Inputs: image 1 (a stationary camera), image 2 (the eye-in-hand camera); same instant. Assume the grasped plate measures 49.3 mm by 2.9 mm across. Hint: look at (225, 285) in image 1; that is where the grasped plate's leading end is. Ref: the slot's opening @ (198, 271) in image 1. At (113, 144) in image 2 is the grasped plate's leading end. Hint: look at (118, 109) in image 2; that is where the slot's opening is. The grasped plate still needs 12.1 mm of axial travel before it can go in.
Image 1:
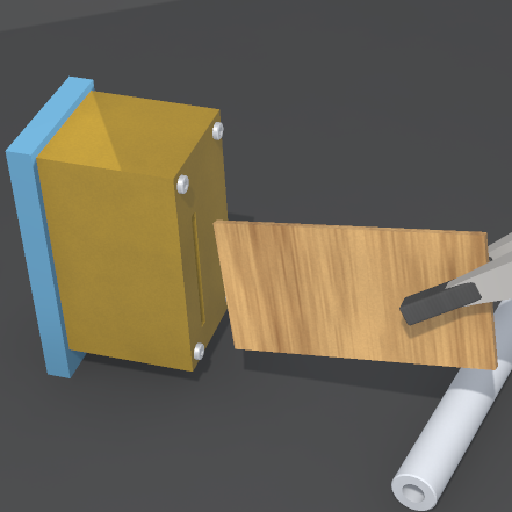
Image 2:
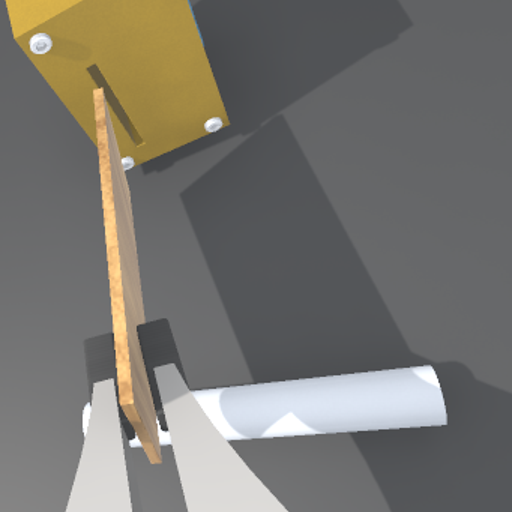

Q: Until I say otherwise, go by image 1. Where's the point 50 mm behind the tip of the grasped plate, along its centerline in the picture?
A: (354, 293)
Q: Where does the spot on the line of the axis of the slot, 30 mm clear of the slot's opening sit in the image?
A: (278, 284)
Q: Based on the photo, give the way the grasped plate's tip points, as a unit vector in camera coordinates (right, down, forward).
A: [-0.93, -0.07, 0.37]
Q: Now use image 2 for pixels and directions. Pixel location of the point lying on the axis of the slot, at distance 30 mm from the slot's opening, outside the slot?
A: (140, 181)
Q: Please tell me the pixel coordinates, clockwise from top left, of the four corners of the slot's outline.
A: (86, 68), (95, 63), (144, 143), (136, 146)
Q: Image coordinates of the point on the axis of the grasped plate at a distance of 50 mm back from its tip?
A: (126, 268)
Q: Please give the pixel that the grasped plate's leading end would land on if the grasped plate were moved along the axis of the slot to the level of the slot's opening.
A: (104, 117)
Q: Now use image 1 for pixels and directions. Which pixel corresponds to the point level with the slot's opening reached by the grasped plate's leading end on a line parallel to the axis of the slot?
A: (193, 280)
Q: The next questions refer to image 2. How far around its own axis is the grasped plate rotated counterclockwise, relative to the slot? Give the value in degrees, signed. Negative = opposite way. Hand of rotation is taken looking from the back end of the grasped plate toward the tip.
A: -11
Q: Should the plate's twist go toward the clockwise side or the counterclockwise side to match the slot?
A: counterclockwise
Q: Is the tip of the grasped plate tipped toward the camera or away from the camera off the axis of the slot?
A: Away
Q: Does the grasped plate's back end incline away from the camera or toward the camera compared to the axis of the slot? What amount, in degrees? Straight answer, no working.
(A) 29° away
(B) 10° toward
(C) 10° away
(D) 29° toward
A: B
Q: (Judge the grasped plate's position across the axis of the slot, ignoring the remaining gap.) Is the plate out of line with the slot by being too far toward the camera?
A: No
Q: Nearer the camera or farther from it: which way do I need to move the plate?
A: Nearer the camera.
